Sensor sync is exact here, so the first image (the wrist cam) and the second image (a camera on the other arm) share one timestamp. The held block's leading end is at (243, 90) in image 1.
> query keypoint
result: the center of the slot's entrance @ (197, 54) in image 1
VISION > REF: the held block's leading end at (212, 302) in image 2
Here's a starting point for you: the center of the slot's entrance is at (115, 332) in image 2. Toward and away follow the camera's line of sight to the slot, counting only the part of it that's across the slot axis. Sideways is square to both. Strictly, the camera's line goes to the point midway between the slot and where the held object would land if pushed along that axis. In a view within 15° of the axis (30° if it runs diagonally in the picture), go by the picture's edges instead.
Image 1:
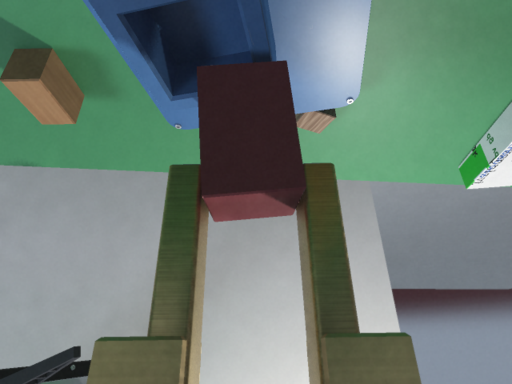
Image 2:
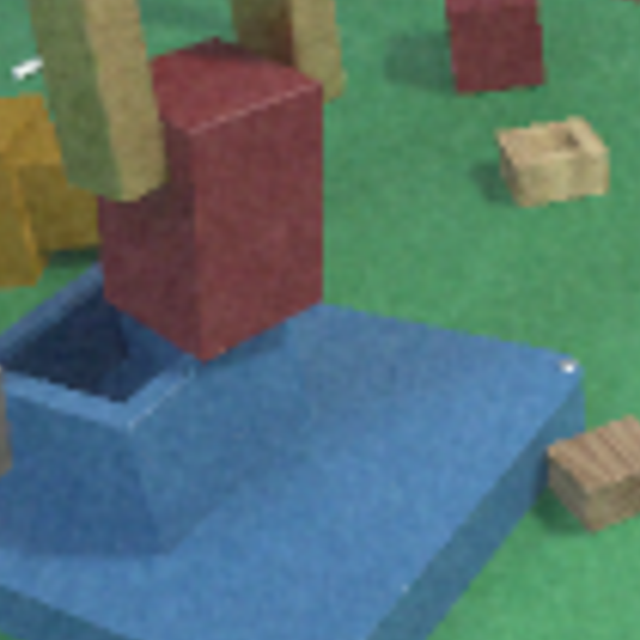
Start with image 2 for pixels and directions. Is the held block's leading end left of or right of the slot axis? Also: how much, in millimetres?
right, 22.7 mm
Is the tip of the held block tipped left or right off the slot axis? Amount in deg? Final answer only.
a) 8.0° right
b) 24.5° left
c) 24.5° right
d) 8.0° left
d
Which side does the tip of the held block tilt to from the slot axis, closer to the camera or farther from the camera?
farther
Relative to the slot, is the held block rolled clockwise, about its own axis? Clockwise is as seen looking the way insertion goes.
yes
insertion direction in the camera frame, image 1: [-0.01, -0.89, 0.46]
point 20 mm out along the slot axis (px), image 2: (94, 253)
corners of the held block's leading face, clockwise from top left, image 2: (109, 301), (221, 249), (318, 303), (203, 363)
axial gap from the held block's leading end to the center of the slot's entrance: 3.7 mm
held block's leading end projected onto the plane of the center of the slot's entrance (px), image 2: (216, 317)
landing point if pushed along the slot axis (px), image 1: (243, 84)
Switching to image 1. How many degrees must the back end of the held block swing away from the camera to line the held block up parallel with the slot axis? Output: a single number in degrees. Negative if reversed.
-7.3
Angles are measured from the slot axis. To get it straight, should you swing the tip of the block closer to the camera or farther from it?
farther
